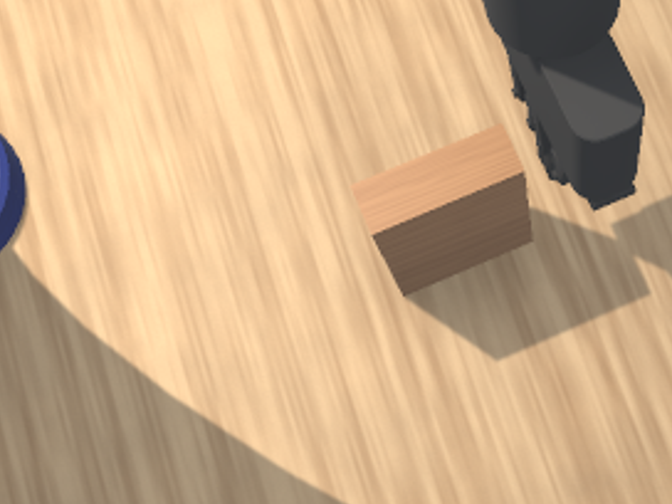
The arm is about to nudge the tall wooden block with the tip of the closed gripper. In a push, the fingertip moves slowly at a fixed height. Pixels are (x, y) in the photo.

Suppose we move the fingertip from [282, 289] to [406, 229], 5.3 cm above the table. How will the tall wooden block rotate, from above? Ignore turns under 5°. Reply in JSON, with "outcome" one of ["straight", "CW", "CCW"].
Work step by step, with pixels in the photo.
In the photo, it goes mostly right.
The center of mass is at [449, 215]. Projected to the push's height, it's at [446, 208].
The push's line passes through the center of mass.
Pushing right, through the center of mass, slides it with almost no turn.
Answer: {"outcome": "straight"}
